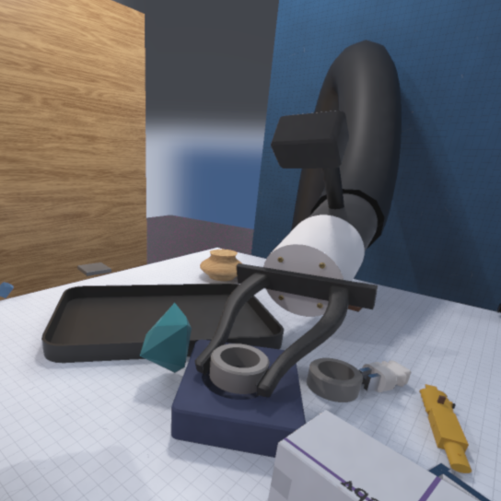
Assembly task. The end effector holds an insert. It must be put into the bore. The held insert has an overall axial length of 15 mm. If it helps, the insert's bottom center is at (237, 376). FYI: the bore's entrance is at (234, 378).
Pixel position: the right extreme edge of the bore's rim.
(264, 383)

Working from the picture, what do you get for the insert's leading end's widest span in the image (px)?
57

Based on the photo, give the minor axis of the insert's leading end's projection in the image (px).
32

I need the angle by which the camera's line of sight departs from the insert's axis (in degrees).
56

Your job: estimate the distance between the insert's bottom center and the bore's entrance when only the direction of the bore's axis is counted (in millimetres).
3

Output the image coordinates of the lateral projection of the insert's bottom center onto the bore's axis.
(235, 375)

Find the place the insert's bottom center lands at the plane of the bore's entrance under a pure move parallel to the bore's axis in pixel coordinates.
(237, 380)

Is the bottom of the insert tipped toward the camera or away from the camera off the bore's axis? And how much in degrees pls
0°

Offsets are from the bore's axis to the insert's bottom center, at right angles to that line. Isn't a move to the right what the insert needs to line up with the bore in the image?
No

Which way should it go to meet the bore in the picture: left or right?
Left

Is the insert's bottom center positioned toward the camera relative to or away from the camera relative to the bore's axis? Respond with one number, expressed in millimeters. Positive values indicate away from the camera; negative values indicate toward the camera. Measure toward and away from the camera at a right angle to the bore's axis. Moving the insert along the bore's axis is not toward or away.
-1
